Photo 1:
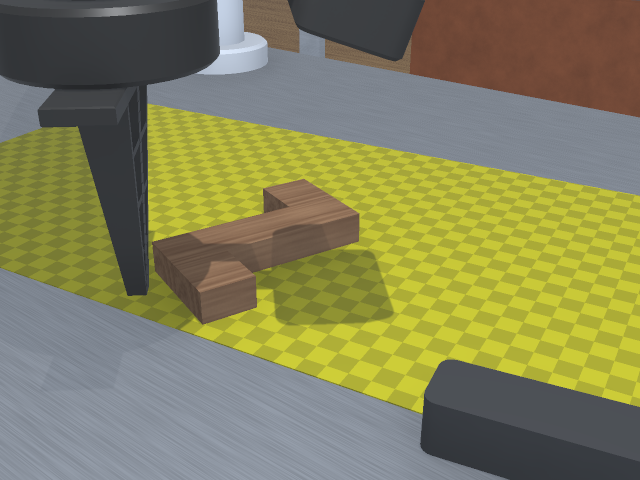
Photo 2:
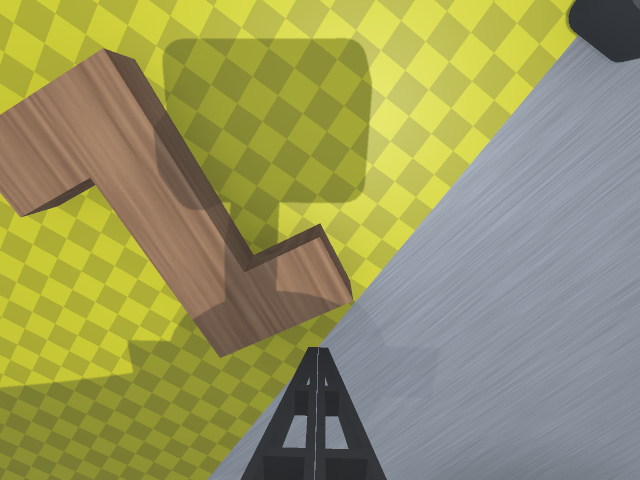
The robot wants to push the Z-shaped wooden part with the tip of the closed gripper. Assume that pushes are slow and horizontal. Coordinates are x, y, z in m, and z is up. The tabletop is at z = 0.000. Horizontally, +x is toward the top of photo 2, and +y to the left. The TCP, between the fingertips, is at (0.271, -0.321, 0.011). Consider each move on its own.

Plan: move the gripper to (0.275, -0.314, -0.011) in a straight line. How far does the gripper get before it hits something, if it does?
About 0.012 m

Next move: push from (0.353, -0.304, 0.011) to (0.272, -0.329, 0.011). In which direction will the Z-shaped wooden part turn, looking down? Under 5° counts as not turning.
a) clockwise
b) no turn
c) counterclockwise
a

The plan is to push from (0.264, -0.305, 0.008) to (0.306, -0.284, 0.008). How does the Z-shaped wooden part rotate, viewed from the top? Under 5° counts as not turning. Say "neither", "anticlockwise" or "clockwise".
neither

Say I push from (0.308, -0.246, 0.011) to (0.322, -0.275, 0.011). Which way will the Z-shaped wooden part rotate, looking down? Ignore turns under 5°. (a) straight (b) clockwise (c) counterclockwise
a

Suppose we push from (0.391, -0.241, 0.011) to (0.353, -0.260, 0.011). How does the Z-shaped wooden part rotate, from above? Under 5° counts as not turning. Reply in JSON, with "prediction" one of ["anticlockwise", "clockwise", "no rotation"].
{"prediction": "no rotation"}

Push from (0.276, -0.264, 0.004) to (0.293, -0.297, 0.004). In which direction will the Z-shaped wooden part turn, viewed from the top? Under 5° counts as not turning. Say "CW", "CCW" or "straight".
CCW

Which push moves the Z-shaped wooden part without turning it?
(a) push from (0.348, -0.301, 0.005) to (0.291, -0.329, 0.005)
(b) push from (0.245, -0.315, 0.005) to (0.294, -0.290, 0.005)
(b)

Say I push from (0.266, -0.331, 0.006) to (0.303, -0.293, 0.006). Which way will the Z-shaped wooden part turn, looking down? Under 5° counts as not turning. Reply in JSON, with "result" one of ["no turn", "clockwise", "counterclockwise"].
{"result": "no turn"}

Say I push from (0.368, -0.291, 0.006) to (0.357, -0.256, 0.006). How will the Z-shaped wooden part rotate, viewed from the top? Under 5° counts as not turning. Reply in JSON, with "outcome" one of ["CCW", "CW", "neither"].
{"outcome": "CCW"}

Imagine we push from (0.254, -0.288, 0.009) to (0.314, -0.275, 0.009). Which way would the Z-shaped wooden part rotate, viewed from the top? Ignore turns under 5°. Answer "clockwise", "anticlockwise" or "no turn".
no turn
